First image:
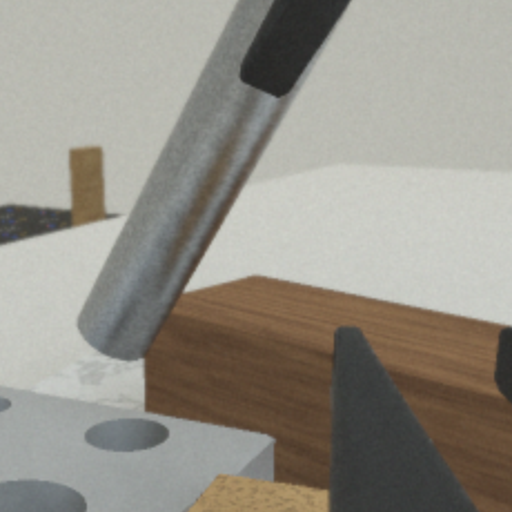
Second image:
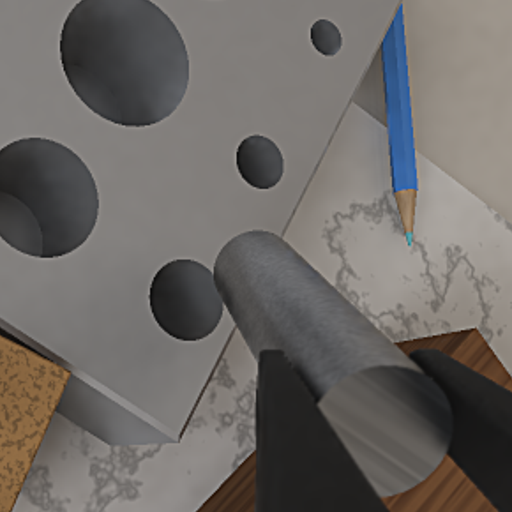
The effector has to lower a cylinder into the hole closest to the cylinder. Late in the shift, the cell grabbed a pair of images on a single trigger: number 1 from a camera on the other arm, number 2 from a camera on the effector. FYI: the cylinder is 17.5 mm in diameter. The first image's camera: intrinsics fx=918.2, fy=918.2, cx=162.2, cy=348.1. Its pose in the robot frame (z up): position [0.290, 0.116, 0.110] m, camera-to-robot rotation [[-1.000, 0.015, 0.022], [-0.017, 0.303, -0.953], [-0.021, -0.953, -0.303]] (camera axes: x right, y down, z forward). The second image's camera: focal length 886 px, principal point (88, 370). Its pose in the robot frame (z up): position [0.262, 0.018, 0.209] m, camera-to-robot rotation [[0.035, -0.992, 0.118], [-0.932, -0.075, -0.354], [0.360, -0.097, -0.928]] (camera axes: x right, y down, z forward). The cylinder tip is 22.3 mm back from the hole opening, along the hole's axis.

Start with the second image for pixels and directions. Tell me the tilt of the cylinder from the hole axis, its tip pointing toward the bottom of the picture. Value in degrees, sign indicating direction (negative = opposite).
-17
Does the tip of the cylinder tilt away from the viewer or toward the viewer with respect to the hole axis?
away
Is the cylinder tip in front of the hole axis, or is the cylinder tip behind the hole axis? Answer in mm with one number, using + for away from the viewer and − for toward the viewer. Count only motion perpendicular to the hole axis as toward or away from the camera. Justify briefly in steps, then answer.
The second image: tip at (255, 272), hole at (187, 299)
The first image: tip at (113, 333), hole at (126, 434)
Let g be the gap along the axis, d the offset away from the second image's camera, and s the offset downward in the second image
s ≈ -0.5 mm
In the second image it looks 15.2 mm out along the axis: 0.49 g + 0.87 d = 15.2
In the first image it looks 22.3 mm out along the axis: 0.92 g + 0.36 d + 0.13 s = 22.3
Solving: g = 22.4 mm, d = 4.8 mm
=> +4.8
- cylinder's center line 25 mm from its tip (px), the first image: (161, 245)
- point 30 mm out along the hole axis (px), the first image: (122, 304)
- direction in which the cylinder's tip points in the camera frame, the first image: [-0.42, 0.72, 0.55]
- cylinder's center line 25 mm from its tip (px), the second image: (280, 304)
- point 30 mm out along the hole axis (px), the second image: (257, 274)
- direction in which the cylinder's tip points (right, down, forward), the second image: [0.00, -0.34, 0.94]
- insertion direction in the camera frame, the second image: [-0.36, 0.10, 0.93]
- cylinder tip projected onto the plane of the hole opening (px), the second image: (203, 291)
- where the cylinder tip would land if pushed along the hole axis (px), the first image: (117, 427)
